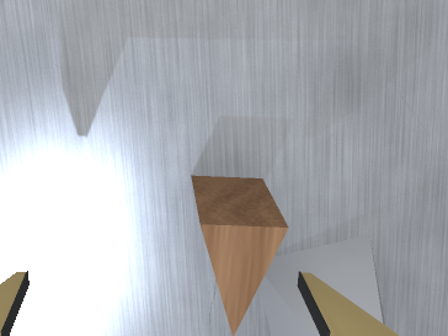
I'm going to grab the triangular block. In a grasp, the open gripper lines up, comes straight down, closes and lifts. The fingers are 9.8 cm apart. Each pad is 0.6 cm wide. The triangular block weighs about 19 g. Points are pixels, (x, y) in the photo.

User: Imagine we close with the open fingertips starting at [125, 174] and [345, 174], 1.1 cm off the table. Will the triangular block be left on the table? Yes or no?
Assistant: Yes
